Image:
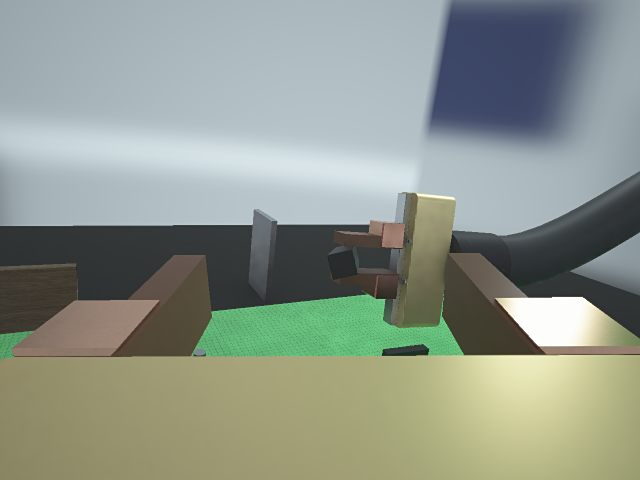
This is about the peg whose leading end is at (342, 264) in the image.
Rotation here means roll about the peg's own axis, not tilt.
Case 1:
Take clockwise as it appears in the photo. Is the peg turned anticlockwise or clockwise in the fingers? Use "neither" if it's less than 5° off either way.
Anticlockwise
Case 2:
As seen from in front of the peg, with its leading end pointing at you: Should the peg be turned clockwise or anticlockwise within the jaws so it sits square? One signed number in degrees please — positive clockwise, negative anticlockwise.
20
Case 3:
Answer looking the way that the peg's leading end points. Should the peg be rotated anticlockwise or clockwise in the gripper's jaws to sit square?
Anticlockwise
